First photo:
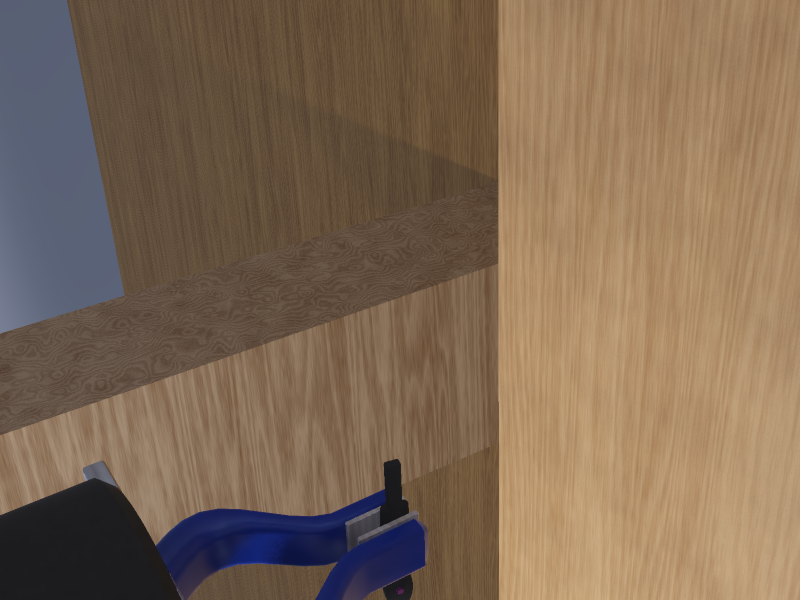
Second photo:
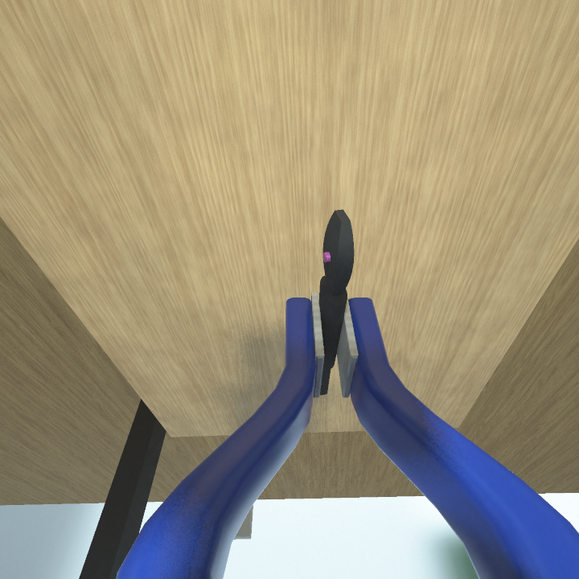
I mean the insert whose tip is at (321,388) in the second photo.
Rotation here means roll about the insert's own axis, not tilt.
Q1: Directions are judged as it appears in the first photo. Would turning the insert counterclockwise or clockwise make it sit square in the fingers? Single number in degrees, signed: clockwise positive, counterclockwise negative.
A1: -12

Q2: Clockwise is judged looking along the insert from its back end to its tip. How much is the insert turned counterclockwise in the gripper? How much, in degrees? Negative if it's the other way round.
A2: 12
